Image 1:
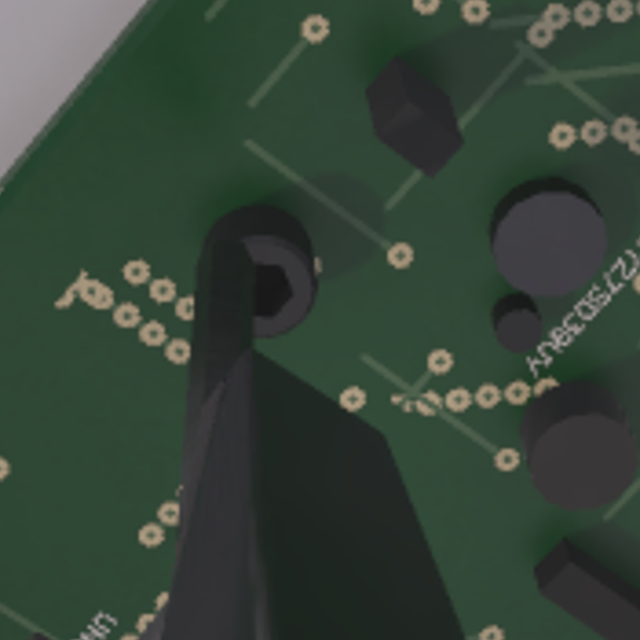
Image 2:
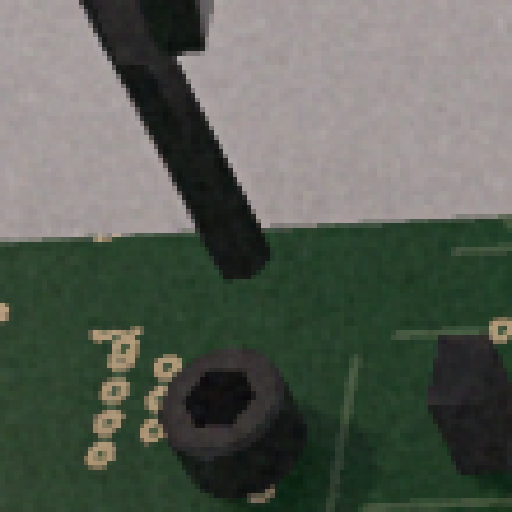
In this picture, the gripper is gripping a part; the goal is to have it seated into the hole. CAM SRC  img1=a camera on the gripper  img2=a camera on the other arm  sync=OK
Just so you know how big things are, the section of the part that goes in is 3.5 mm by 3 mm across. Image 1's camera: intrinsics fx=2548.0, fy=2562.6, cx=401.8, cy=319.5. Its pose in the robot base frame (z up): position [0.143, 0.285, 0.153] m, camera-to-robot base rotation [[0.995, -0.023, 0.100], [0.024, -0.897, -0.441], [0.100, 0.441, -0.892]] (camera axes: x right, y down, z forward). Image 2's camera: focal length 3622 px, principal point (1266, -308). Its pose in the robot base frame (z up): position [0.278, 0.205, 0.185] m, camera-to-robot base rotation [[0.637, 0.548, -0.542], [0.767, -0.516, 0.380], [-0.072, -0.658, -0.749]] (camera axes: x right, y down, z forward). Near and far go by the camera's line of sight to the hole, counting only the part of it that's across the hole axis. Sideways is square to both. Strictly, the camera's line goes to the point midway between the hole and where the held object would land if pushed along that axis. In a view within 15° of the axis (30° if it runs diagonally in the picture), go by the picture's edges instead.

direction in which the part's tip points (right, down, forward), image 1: [-0.04, -0.43, 0.90]
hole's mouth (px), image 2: (219, 398)
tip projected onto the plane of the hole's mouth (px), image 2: (275, 319)
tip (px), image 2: (244, 259)
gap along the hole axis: 6 mm
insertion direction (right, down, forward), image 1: [-0.10, -0.44, 0.89]
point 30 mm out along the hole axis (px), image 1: (290, 540)
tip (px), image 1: (226, 261)
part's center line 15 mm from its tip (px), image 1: (220, 374)
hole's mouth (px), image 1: (261, 290)
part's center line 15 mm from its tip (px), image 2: (161, 95)
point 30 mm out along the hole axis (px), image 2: (48, 94)
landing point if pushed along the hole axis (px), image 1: (222, 217)
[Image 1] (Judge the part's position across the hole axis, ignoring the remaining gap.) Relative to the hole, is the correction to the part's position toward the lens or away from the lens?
Away from the lens
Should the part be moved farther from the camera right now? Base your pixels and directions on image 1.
Yes
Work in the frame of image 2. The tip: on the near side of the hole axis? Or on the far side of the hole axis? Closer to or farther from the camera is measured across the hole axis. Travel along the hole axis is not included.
far side
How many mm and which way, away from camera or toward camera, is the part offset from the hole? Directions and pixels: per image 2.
3 mm away from the camera.
